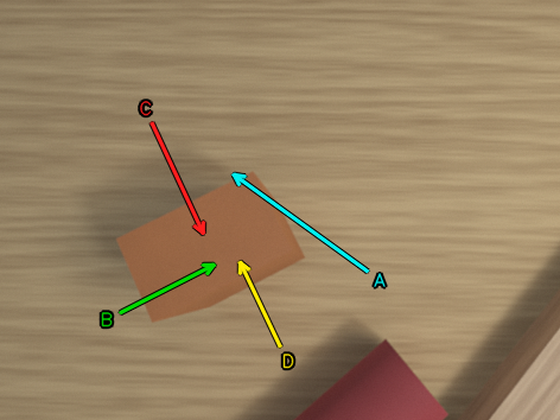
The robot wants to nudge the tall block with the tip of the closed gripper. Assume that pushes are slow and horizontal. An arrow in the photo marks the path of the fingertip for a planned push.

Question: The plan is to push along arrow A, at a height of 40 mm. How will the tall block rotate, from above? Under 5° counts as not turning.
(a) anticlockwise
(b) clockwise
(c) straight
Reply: a
